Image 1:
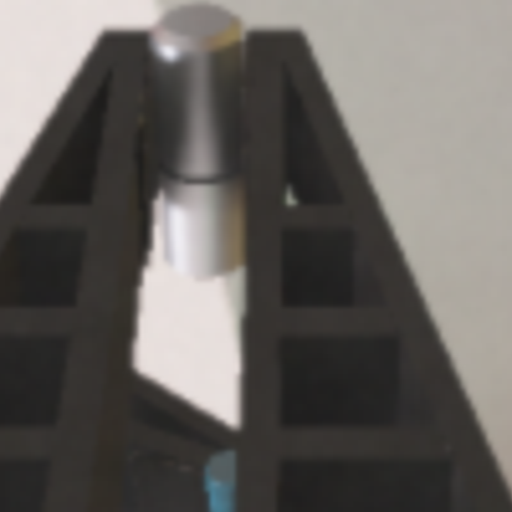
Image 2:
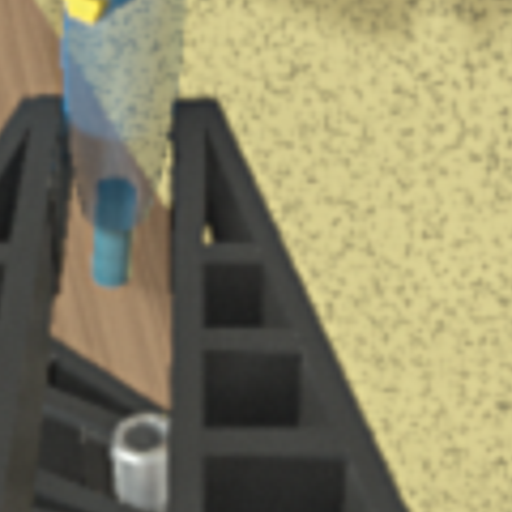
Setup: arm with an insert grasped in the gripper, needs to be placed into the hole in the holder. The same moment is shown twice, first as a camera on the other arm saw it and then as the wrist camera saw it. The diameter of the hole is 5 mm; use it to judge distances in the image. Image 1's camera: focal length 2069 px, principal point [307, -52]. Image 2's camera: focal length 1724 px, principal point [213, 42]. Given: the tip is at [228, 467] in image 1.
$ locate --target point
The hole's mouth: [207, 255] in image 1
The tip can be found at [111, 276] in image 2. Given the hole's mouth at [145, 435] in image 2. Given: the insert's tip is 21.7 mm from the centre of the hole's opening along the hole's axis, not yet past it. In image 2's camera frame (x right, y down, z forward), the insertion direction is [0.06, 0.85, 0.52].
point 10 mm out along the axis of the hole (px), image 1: [211, 345]

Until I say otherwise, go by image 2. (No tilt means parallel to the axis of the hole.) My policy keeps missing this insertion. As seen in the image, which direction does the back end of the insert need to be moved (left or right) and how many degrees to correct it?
Left, 7 degrees

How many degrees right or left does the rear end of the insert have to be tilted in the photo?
7° left.
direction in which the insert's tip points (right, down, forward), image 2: [-0.07, 0.86, 0.51]
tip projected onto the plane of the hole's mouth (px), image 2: [128, 421]
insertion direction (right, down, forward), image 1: [-0.01, -0.90, -0.44]
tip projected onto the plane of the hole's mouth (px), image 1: [221, 274]
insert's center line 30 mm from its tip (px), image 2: [123, 44]

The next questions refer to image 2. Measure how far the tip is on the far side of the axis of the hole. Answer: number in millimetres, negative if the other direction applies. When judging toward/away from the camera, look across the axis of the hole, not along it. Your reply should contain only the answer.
3

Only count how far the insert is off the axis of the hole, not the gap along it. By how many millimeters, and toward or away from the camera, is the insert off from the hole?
3 mm away from the camera.
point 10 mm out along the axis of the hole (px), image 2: [138, 370]

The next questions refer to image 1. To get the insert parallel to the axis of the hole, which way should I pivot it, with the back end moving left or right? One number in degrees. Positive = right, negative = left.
-4
